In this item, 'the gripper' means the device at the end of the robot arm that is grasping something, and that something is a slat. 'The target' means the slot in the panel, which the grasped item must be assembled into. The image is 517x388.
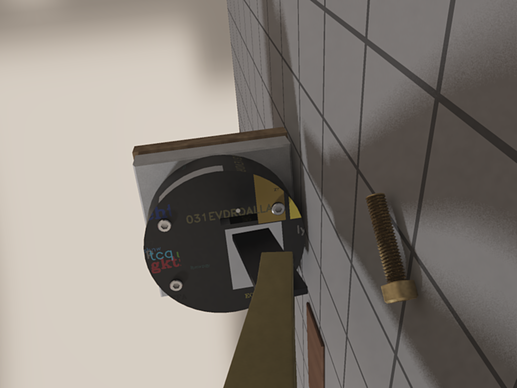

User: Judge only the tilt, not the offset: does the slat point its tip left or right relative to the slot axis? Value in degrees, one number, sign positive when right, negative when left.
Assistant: -6
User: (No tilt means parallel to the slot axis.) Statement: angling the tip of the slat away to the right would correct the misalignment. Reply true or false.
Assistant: true
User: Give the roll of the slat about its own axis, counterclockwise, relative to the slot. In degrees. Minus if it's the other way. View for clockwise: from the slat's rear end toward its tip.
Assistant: -1
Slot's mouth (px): (239, 219)
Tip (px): (250, 233)
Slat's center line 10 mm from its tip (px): (255, 243)
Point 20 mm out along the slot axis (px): (243, 239)
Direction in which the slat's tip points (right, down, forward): [-0.24, -0.33, 0.91]
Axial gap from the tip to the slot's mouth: 16 mm
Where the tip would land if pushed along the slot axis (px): (246, 218)
